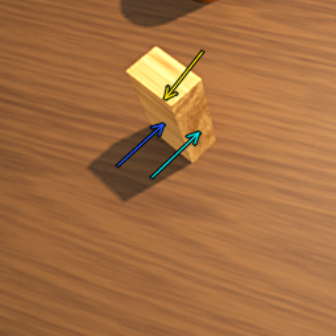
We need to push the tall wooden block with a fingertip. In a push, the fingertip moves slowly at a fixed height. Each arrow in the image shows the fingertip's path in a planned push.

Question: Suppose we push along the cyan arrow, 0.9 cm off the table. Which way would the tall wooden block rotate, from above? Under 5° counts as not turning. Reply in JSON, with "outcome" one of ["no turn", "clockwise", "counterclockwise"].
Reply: {"outcome": "counterclockwise"}
